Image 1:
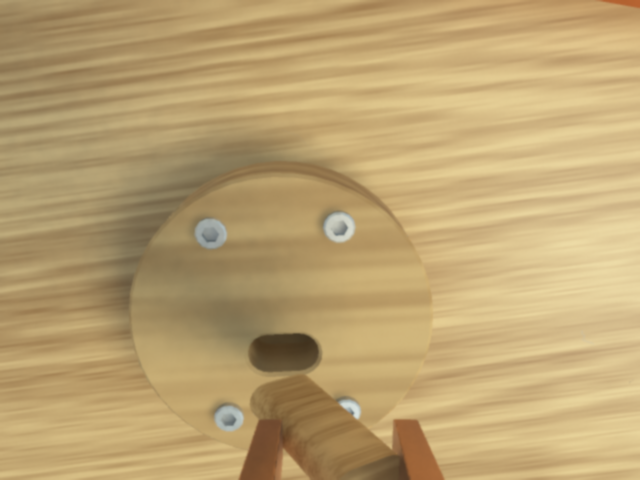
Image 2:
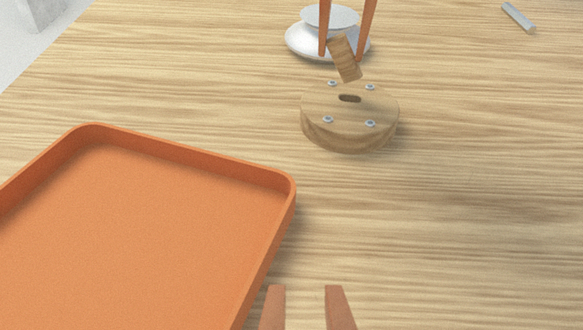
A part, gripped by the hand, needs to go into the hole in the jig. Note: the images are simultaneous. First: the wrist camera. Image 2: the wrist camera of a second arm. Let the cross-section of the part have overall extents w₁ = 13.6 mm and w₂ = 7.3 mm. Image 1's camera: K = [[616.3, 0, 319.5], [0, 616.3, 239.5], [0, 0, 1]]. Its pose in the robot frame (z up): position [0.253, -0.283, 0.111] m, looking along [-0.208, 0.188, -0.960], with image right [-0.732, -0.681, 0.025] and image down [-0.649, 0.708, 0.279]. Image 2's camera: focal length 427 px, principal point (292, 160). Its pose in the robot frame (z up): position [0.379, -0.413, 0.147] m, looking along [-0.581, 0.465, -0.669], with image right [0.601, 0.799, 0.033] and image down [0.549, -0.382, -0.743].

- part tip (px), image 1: (281, 395)
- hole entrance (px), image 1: (283, 354)
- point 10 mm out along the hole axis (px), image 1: (281, 377)
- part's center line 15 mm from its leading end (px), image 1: (320, 434)
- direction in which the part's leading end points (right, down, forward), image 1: [-0.50, -0.24, 0.83]
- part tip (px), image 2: (353, 78)
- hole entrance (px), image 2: (350, 97)
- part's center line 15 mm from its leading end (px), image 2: (344, 58)
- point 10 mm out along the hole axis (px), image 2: (352, 84)
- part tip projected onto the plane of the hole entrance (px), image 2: (350, 96)
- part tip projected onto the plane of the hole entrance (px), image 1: (284, 362)
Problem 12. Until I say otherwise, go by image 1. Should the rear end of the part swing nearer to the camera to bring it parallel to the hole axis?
no
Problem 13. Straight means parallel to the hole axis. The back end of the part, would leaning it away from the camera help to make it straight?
Yes
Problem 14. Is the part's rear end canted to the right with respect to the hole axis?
yes
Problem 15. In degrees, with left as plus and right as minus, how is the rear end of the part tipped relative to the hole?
-29°
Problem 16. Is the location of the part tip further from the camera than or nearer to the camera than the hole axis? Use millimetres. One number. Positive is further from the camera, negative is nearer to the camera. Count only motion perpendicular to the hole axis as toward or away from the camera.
2.0
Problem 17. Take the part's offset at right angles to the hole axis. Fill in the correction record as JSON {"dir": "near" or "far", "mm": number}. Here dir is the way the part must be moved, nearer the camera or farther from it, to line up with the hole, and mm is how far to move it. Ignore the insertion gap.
{"dir": "near", "mm": 2.0}
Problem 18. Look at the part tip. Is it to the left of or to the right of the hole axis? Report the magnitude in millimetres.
0.3 mm right
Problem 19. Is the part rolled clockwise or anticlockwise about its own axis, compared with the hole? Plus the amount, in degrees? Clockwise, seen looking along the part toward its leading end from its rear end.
3 degrees clockwise
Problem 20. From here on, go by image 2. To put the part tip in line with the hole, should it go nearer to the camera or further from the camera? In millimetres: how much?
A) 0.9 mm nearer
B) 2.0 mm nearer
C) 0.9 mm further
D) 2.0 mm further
B
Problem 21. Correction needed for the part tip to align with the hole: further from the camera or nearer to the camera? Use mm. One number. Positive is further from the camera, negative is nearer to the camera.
-2.0
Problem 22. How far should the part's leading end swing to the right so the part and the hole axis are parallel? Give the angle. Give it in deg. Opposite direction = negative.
-29
